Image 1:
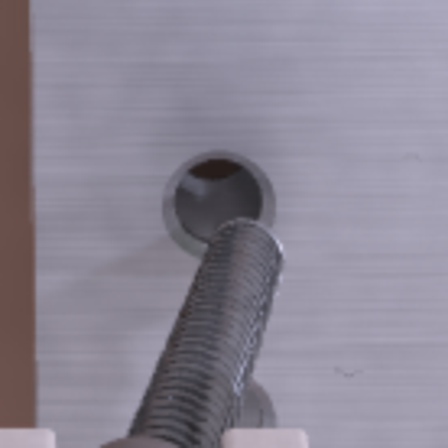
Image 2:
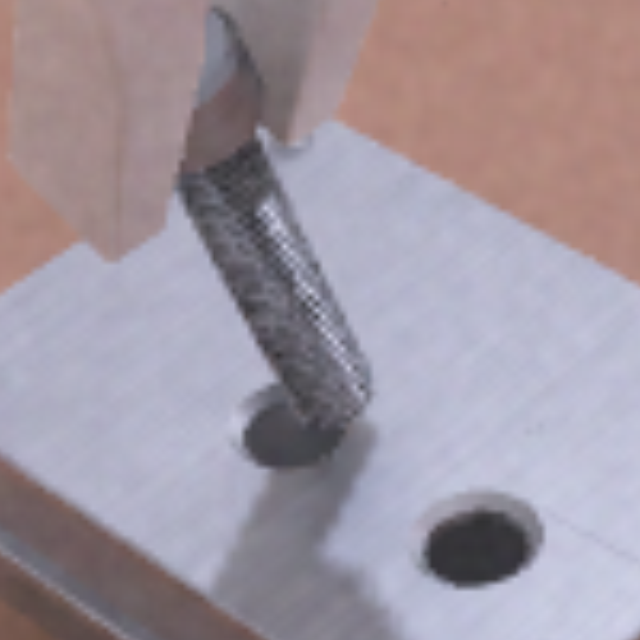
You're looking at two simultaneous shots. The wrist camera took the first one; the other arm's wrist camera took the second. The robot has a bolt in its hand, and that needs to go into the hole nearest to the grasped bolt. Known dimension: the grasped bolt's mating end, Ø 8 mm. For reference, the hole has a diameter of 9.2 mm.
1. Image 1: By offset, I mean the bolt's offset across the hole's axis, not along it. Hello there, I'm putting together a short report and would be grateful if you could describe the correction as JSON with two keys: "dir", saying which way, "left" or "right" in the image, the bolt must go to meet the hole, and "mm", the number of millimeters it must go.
{"dir": "left", "mm": 2}
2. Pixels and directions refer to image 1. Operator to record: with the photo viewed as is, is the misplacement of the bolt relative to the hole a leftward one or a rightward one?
Rightward
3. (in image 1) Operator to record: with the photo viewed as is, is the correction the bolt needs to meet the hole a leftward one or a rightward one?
Leftward
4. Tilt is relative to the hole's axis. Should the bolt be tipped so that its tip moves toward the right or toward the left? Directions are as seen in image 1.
Its tip should move toward the left.
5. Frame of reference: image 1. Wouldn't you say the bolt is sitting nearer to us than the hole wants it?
No
